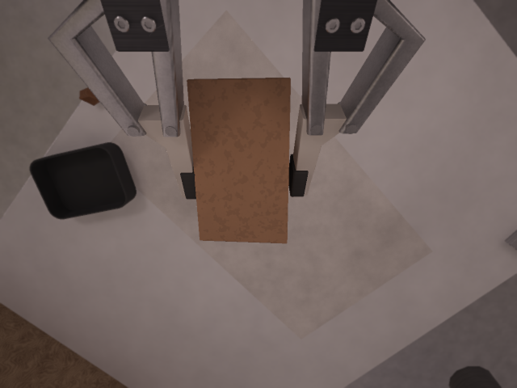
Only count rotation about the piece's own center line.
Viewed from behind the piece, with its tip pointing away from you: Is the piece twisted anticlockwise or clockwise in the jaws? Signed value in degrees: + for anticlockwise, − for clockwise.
-8

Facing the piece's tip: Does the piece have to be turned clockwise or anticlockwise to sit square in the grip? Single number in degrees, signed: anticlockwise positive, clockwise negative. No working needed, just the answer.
-8

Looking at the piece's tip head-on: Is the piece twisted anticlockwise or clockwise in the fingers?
anticlockwise

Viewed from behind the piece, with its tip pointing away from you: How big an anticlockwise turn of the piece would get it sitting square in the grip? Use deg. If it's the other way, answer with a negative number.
8
